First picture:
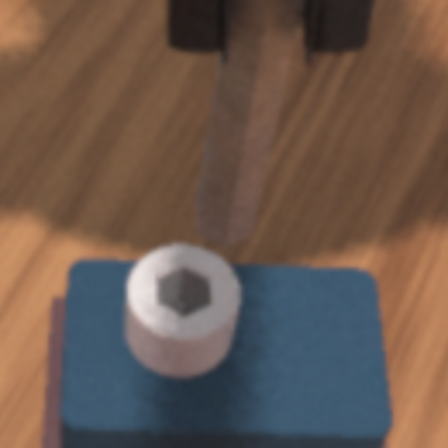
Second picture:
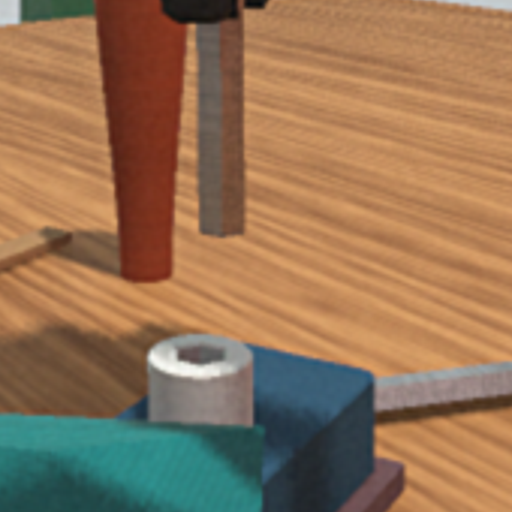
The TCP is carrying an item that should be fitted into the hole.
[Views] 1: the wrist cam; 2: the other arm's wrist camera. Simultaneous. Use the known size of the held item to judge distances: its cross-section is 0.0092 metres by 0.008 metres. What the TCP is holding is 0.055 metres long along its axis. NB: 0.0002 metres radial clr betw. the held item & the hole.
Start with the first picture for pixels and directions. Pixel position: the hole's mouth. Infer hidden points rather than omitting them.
(184, 290)

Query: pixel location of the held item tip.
(223, 224)

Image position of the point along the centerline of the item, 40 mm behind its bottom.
(261, 14)

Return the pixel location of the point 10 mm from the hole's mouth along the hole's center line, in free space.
(188, 254)

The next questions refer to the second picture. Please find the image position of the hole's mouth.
(200, 353)

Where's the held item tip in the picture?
(221, 230)

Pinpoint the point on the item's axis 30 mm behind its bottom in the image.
(220, 59)

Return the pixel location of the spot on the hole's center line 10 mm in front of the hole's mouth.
(199, 297)

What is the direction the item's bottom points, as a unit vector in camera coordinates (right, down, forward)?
[0.02, 1.00, 0.09]

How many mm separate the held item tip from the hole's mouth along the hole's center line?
21.0 mm

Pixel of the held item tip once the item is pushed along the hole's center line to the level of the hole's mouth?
(223, 348)

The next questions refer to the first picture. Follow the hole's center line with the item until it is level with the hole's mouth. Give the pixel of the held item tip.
(209, 302)

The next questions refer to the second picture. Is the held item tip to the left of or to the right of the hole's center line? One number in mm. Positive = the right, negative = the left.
3.9

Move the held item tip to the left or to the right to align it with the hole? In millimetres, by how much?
left, 3.9 mm

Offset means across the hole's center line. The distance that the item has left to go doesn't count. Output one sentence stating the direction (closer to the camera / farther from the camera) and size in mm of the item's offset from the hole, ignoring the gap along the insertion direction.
The item is 2.5 mm farther from the camera.

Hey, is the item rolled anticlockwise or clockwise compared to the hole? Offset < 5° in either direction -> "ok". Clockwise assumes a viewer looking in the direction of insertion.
ok

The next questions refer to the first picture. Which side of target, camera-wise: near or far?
Near.

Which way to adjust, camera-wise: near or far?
Far.

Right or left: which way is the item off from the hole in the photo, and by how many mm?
Right, 4.4 mm

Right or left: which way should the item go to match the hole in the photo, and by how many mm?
Left, 4.4 mm
